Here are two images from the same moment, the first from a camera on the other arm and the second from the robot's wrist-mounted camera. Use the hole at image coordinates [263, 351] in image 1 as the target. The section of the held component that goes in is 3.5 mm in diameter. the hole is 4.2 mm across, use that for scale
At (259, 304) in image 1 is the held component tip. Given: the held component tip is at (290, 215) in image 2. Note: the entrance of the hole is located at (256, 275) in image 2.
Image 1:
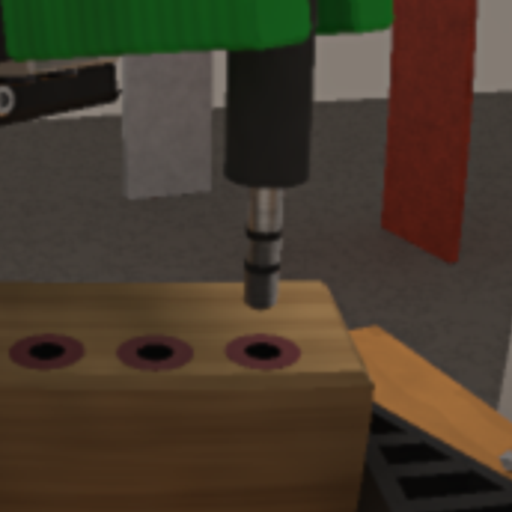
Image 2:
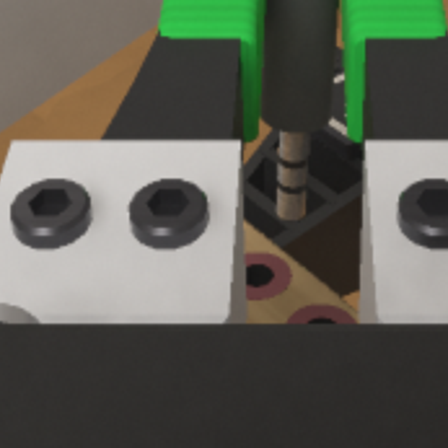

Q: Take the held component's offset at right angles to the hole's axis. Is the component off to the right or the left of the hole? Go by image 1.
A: It's off to the left.
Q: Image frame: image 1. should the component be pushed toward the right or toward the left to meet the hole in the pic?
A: toward the right
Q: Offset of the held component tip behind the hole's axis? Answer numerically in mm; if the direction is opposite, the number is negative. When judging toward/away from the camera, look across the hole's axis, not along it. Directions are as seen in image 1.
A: -4.4
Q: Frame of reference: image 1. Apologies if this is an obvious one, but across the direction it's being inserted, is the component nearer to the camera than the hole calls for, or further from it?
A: nearer
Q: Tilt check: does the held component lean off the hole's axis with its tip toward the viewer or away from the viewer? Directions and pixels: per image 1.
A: Away
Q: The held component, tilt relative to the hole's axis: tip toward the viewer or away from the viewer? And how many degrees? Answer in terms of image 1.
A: 3 deg away
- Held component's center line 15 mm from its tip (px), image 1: (266, 164)
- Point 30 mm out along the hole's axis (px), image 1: (275, 80)
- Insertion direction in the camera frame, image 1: [0.00, 0.97, 0.25]
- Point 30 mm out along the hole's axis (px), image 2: (254, 60)
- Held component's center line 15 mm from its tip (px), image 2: (296, 106)
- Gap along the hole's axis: 7.7 mm
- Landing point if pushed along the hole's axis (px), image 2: (290, 265)
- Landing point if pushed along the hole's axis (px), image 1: (256, 370)
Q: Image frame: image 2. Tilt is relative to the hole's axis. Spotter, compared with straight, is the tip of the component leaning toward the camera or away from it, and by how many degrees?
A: Toward the camera, 2°
